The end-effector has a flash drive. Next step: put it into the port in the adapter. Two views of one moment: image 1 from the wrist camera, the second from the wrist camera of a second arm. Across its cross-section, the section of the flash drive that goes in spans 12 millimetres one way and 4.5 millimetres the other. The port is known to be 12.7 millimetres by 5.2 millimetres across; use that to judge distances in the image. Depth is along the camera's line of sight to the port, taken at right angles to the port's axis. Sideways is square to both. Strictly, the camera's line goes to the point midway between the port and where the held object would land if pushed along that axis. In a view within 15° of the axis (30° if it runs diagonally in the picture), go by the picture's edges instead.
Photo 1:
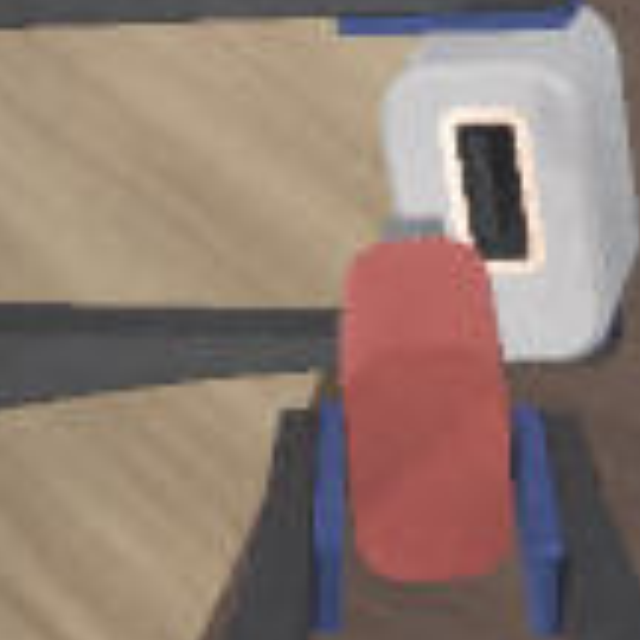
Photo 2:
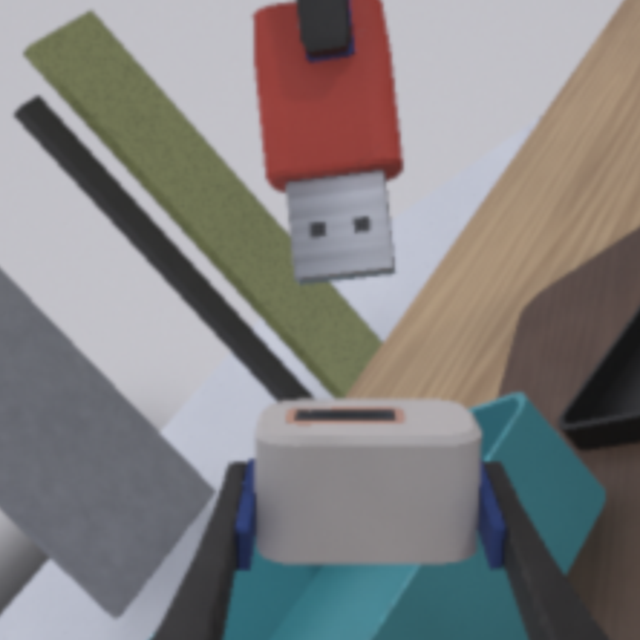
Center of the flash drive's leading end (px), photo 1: (418, 290)
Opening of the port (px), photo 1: (493, 192)
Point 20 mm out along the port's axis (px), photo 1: (432, 301)
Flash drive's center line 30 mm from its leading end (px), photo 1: (428, 450)
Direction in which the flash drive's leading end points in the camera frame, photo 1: [-0.01, -0.30, 0.95]
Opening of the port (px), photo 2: (345, 415)
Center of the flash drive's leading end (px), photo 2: (346, 277)
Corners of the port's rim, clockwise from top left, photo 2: (295, 410), (394, 409), (396, 421), (294, 421)
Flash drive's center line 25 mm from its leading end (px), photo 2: (324, 73)
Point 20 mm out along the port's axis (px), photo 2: (345, 257)
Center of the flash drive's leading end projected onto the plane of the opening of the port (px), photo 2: (346, 419)
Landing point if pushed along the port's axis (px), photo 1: (473, 193)
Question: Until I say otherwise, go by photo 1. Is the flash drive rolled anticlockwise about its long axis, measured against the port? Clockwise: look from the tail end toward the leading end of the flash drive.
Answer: No
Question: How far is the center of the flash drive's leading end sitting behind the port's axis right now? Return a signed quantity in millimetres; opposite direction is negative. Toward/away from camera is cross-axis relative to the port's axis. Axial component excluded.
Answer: +1
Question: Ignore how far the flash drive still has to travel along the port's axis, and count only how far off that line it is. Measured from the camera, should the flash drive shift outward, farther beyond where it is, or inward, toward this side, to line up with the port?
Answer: Inward
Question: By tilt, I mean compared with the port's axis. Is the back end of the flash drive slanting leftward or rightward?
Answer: It slants rightward.
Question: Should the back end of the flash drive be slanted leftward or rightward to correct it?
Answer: It should be slanted leftward.
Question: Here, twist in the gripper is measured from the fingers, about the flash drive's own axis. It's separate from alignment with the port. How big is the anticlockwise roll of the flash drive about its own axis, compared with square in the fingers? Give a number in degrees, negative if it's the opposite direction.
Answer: +5
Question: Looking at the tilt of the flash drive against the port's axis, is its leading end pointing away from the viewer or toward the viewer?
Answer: Away
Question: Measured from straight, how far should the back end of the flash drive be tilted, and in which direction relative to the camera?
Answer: 15°, away from the camera
